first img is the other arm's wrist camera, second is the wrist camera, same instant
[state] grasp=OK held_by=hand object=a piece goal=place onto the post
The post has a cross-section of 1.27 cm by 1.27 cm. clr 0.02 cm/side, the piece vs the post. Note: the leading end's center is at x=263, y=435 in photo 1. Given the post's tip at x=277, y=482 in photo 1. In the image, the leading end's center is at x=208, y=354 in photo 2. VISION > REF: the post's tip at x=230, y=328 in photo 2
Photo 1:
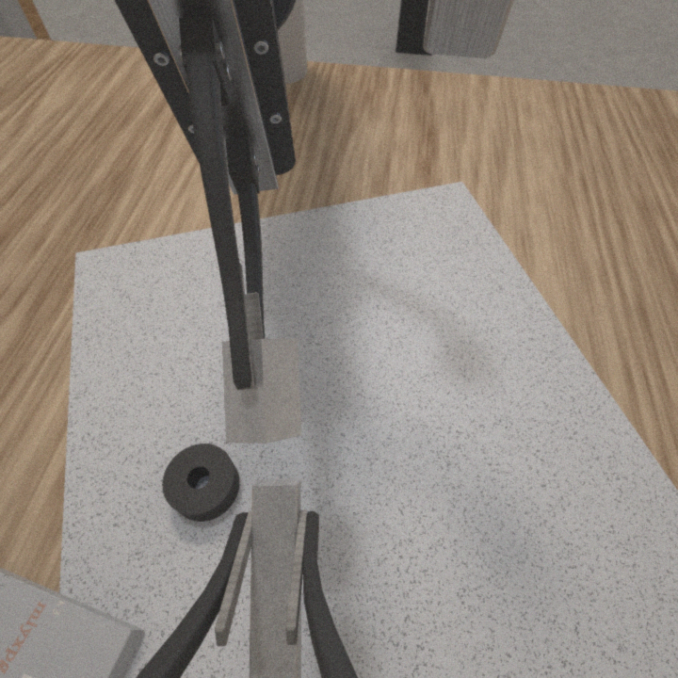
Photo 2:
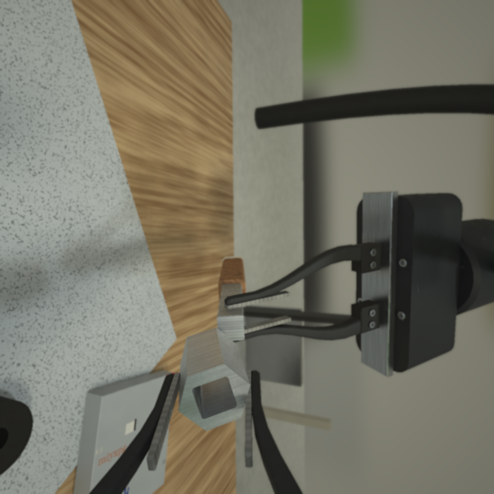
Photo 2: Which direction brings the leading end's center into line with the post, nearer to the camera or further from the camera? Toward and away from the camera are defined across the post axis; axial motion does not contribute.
Nearer
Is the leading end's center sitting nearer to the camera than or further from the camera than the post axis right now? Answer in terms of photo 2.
Further
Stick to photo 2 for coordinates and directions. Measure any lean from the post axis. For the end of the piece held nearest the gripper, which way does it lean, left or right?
right
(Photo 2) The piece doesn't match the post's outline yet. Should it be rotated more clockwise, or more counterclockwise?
It should be rotated more clockwise.
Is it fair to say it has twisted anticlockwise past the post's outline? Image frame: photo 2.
Yes
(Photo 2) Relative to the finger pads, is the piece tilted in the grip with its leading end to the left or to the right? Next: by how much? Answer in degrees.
Left, 11°
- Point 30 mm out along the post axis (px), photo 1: x=278, y=379
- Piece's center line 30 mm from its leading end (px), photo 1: x=259, y=341
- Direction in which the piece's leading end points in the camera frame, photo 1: [0.05, 1.00, -0.02]
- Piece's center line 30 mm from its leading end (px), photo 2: x=214, y=397
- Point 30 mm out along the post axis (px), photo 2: x=229, y=359
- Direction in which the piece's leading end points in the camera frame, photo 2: [-0.18, -0.18, 0.97]
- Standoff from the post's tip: 13.0 mm
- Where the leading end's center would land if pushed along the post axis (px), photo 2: x=211, y=341
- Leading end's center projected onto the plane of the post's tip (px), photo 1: x=262, y=477
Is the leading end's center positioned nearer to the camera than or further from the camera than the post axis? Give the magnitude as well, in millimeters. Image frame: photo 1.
Further, 10.6 mm
